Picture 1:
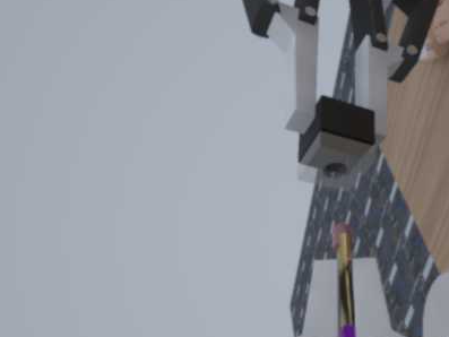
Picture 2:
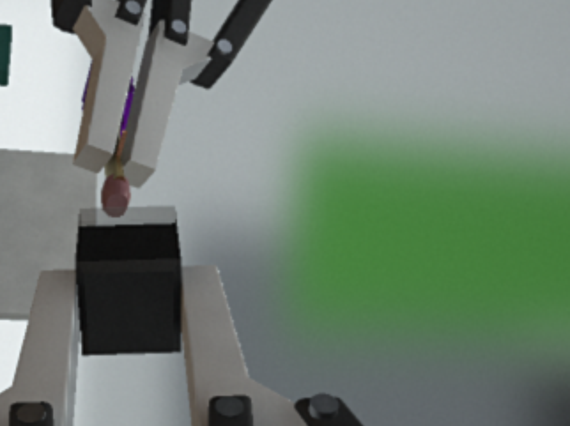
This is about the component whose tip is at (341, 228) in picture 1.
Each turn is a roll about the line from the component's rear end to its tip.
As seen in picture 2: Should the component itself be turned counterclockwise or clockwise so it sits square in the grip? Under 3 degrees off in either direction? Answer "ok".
clockwise
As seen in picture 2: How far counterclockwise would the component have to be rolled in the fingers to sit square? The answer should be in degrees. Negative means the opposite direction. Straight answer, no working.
-8.5
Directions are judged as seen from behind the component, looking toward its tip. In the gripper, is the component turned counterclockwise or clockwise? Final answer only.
clockwise
